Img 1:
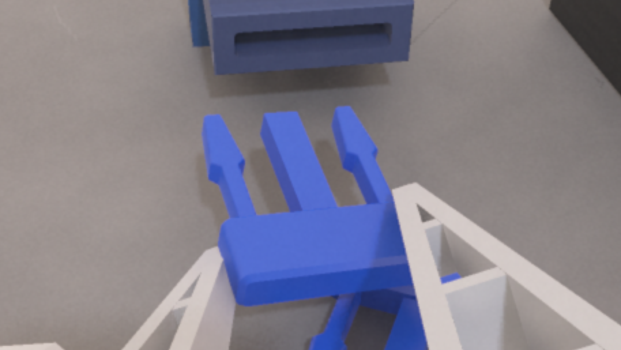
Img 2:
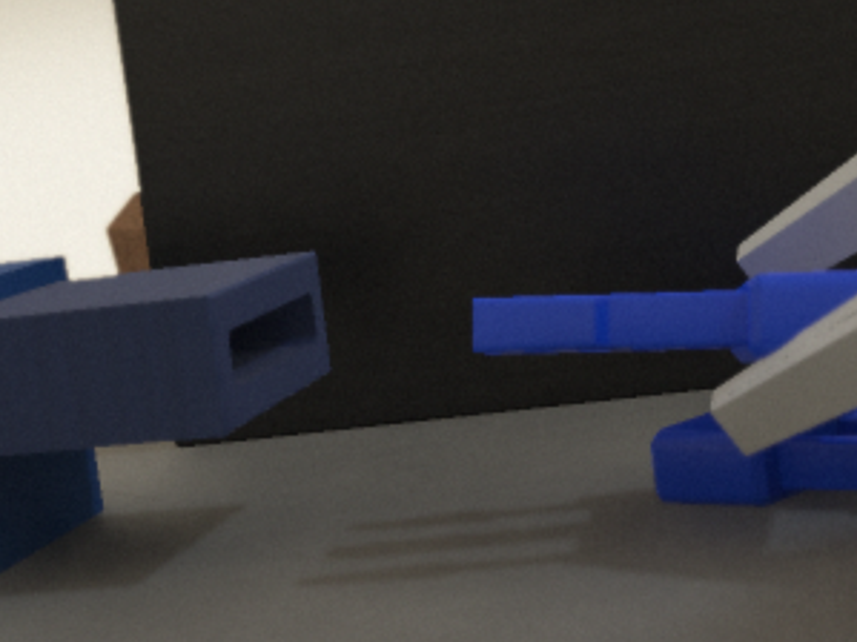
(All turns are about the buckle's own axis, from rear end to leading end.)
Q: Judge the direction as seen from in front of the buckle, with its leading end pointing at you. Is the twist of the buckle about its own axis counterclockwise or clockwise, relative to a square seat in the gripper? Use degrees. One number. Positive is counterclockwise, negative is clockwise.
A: 27
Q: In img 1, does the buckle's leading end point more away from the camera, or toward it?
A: away
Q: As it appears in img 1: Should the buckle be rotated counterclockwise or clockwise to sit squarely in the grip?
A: counterclockwise
